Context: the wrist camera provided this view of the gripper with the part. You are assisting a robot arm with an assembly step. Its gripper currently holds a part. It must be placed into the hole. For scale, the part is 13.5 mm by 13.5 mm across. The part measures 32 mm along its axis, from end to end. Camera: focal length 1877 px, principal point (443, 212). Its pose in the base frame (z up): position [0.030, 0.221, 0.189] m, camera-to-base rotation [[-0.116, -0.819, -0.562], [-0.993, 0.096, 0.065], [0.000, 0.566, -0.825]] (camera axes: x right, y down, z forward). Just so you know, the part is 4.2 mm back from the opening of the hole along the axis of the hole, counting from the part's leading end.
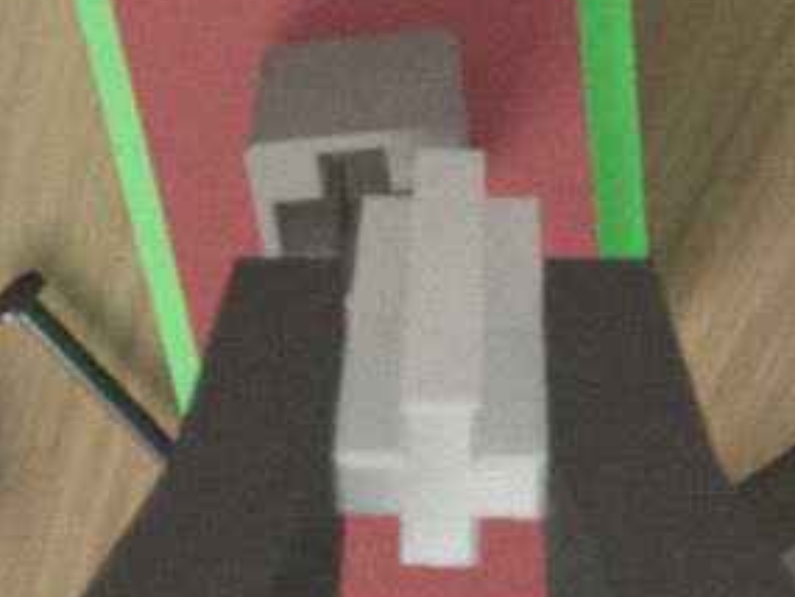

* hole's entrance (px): (363, 223)

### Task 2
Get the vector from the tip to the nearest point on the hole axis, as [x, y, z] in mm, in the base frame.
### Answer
[-2.4, 7.4, 0.0]
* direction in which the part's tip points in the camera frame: [0.02, -0.53, 0.85]

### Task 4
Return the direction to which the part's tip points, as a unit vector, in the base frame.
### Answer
[-0.04, -0.02, -1.00]
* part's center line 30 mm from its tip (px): (441, 468)

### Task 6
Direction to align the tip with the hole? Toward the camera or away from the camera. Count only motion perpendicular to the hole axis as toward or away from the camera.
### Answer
away

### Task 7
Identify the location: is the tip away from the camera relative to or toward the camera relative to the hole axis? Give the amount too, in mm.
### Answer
toward, 3 mm

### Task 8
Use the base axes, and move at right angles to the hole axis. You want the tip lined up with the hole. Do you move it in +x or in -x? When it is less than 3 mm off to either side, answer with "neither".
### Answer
neither

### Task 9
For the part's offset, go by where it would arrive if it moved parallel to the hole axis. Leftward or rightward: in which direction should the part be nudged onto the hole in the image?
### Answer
Leftward

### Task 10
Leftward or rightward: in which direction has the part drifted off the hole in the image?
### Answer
Rightward
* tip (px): (450, 220)

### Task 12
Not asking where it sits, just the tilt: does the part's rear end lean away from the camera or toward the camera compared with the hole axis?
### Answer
toward

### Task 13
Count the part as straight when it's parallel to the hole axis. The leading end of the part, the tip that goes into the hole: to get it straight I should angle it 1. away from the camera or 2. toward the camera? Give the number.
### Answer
2
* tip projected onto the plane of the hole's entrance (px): (450, 190)

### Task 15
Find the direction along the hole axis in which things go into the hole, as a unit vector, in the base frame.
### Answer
[0.00, 0.00, -1.00]

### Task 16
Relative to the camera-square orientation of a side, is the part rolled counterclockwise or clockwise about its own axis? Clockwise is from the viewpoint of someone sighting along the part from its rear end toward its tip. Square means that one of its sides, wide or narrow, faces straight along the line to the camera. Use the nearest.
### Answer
counterclockwise

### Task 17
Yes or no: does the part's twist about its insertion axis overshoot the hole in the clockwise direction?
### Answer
Yes

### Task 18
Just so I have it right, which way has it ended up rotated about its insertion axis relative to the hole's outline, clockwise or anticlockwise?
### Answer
Clockwise

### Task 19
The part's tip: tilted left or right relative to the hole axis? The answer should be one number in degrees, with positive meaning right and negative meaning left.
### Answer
1.5
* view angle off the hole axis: 34.9°

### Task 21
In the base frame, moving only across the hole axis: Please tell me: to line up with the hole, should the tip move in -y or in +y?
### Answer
+y
